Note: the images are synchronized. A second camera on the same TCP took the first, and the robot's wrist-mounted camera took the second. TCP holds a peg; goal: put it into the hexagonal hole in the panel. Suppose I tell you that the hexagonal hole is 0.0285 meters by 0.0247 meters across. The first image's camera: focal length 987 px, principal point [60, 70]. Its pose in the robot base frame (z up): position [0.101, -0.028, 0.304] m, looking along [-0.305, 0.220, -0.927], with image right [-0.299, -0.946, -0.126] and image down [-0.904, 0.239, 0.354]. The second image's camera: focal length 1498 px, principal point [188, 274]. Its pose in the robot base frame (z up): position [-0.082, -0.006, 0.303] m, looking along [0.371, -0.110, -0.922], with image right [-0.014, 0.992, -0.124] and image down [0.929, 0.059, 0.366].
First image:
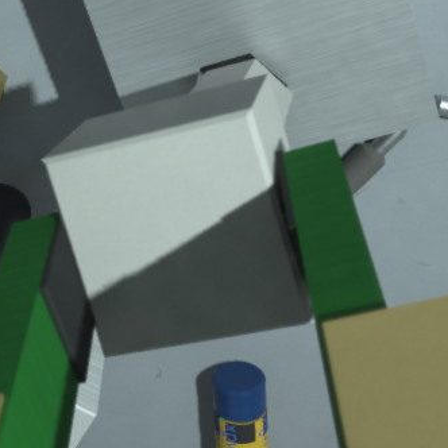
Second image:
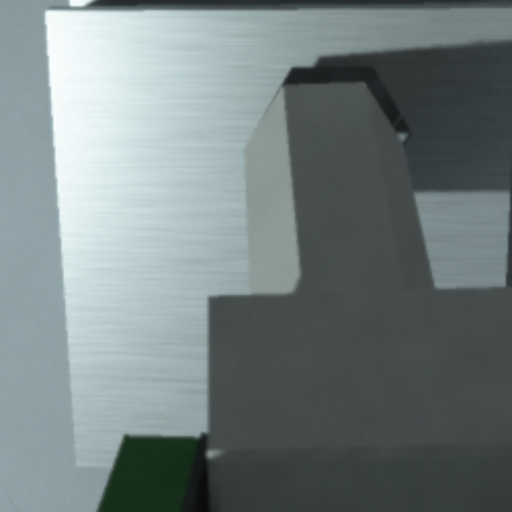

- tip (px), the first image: [243, 106]
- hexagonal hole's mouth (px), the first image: [237, 99]
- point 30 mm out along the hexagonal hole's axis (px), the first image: [242, 144]
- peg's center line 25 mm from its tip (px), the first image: [231, 128]
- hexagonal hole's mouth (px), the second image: [332, 133]
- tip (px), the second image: [323, 145]
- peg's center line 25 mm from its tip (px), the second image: [332, 219]
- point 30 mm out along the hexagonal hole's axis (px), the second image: [325, 185]
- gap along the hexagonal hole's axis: 7 mm
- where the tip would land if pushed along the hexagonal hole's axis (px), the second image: [324, 135]
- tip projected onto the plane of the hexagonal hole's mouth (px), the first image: [242, 97]
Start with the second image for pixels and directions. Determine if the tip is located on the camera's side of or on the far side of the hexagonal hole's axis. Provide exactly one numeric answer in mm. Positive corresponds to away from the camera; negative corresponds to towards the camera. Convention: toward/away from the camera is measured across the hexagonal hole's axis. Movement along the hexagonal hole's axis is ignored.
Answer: 0
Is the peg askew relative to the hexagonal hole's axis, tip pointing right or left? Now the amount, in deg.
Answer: 7° left
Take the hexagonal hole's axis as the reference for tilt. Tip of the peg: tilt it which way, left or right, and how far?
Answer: 7° to the right
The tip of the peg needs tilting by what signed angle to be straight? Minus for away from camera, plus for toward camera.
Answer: -11°
